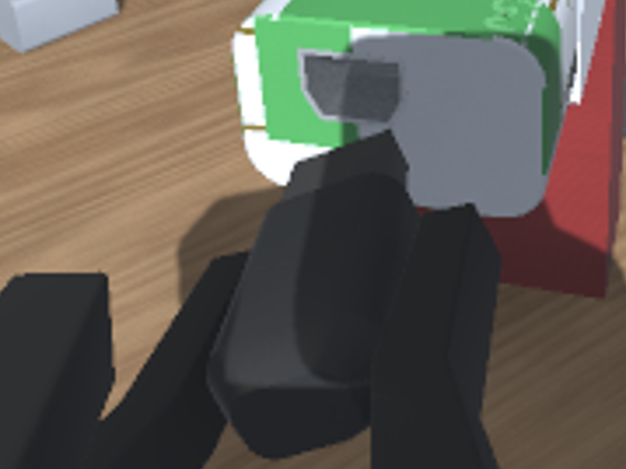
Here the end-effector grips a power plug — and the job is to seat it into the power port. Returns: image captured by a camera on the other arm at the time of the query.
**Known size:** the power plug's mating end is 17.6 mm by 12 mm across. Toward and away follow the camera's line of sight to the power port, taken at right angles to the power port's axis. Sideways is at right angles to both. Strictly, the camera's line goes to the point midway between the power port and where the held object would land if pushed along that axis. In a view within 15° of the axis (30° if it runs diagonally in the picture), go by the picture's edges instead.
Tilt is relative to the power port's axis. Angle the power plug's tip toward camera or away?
toward

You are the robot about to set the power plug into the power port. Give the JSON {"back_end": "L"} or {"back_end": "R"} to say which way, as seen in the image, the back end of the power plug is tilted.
{"back_end": "R"}

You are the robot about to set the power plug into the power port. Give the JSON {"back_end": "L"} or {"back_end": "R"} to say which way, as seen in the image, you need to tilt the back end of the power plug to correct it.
{"back_end": "L"}

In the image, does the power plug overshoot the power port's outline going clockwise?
No.

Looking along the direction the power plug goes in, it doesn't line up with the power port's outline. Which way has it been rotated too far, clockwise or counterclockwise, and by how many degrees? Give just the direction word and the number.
counterclockwise 22.2

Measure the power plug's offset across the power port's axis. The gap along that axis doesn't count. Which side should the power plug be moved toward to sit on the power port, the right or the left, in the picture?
left

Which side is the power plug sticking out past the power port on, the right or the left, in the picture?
right
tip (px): [357, 175]
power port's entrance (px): [352, 88]
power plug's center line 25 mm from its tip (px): [334, 266]
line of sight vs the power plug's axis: 31.9 degrees
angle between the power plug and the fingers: 11.5 degrees
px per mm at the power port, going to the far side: 4.4
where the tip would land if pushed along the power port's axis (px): [391, 111]
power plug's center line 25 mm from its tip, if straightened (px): [303, 276]
